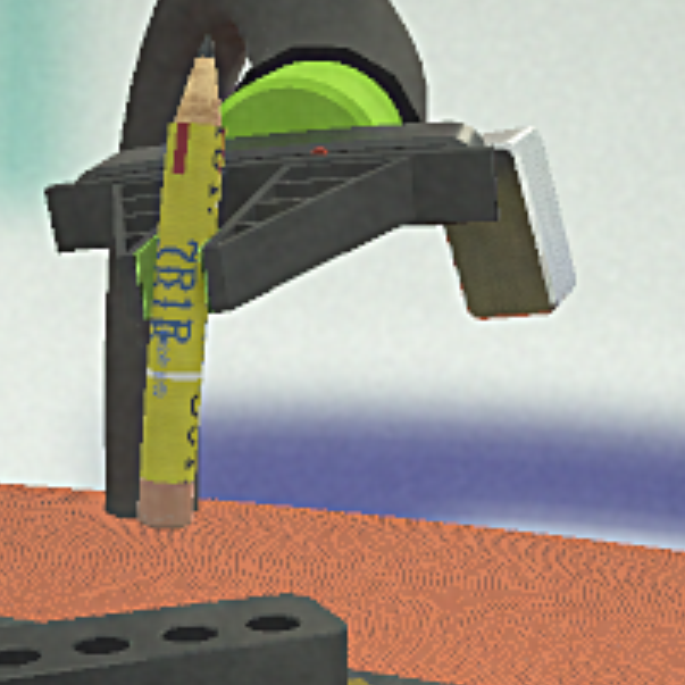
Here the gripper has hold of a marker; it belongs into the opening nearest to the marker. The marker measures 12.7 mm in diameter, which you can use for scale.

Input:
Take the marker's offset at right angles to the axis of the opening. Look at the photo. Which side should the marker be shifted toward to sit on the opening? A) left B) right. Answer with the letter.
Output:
B

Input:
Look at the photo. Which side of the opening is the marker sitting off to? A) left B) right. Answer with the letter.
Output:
A

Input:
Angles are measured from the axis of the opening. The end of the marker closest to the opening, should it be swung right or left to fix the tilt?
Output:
It should be swung right.

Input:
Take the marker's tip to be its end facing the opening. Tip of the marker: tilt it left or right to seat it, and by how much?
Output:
Right by 5°
